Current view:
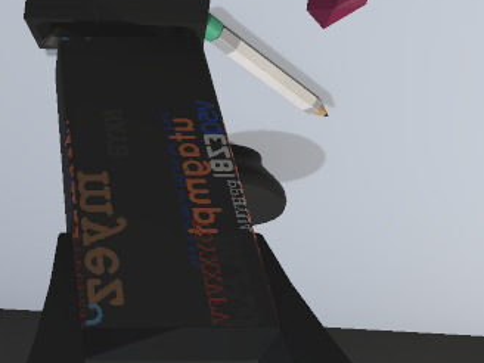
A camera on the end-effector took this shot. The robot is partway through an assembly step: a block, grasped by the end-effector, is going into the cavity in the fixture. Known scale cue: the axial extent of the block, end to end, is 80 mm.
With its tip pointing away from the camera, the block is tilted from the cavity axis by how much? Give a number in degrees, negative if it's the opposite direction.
+33

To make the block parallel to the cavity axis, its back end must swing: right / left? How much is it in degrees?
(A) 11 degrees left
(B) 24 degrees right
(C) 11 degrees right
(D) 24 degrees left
A

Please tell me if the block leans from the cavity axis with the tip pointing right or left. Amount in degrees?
Left, 11 degrees

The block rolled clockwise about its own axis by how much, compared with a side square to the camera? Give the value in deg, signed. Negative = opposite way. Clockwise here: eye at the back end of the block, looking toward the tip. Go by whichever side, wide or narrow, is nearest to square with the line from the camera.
+17

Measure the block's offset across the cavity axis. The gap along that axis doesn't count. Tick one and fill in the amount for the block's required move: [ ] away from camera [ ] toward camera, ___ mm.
Away from camera, 1.8 mm

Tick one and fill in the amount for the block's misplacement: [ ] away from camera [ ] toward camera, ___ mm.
Toward camera, 1.8 mm

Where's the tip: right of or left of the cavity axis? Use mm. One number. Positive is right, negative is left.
+3.4

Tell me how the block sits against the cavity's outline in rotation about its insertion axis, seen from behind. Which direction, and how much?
Clockwise, 12 degrees

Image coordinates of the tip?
(126, 59)

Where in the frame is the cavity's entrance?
(115, 37)

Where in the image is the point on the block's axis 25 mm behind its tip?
(138, 129)

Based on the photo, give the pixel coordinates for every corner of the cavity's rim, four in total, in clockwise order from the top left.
(41, 24), (189, 29), (186, 50), (51, 44)

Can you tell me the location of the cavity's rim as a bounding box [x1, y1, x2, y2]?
[41, 24, 189, 50]

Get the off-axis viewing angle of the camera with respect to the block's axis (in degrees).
40 degrees

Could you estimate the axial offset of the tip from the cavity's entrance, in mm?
5.9 mm

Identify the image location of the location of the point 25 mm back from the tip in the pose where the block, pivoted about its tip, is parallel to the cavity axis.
(114, 156)

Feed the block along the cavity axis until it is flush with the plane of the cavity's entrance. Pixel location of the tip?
(129, 36)
